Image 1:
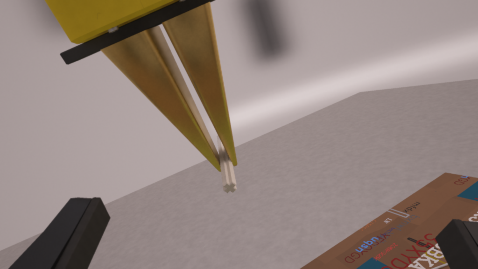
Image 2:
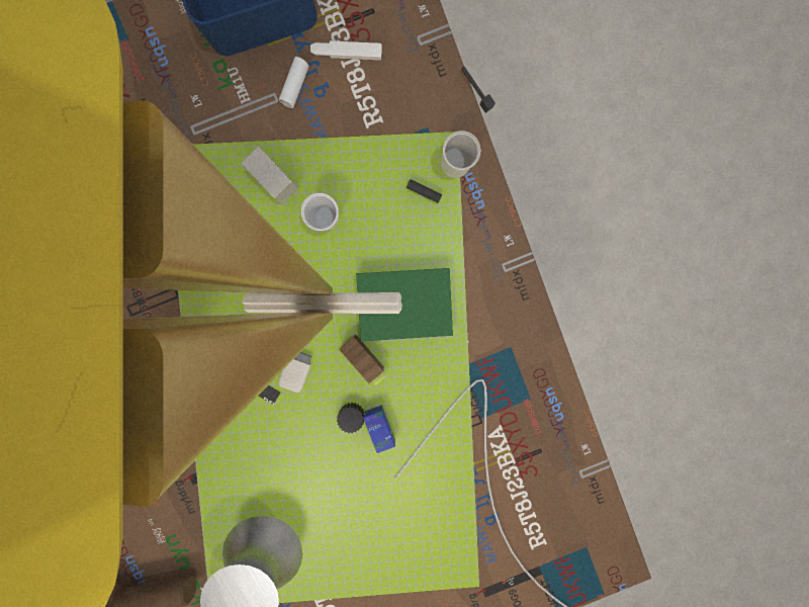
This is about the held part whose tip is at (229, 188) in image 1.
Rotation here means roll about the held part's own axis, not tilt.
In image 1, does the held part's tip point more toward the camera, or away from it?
toward

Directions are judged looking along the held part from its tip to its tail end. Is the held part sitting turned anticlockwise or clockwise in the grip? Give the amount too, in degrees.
anticlockwise, 26°
